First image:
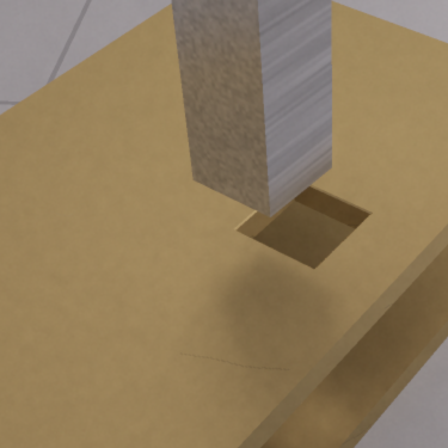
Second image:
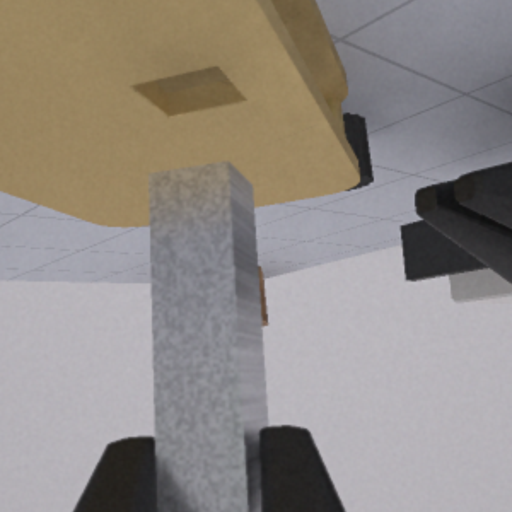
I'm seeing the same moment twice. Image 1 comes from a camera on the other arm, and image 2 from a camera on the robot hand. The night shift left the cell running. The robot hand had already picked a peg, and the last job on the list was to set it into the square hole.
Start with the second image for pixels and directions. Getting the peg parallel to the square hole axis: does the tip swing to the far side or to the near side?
near side
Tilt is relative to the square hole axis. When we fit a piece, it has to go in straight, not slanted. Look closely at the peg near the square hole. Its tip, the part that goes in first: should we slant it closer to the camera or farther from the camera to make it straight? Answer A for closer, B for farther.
A
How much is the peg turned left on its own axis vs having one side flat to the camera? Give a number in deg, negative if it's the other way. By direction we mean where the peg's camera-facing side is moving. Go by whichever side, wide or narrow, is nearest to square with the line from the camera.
+20
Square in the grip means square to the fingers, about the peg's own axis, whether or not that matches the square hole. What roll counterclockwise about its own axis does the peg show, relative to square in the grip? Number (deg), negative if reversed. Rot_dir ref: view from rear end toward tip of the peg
+14
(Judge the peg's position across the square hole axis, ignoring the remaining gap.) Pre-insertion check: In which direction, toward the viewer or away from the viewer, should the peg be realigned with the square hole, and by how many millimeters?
Toward the viewer, 6.4 mm
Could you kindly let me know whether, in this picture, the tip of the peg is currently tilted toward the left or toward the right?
The tip is tilted toward the right.
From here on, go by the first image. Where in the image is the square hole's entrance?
(303, 220)
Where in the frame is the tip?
(263, 173)
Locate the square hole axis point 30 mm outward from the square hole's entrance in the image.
(296, 36)
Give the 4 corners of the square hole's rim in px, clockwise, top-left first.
(235, 229), (293, 177), (370, 212), (314, 267)
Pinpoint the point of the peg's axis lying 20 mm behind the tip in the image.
(254, 36)
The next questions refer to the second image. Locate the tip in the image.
(202, 179)
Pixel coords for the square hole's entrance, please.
(191, 94)
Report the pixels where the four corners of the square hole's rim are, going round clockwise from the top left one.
(130, 86), (217, 66), (246, 101), (169, 117)
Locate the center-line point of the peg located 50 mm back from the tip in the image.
(218, 511)
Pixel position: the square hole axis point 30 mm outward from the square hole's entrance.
(206, 283)
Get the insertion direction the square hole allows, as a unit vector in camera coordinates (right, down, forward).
[-0.10, -0.97, 0.22]
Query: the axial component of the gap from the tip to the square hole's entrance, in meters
0.0121 m
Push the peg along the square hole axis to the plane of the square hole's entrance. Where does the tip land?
(197, 110)
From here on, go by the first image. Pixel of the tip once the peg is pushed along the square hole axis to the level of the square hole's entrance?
(268, 241)
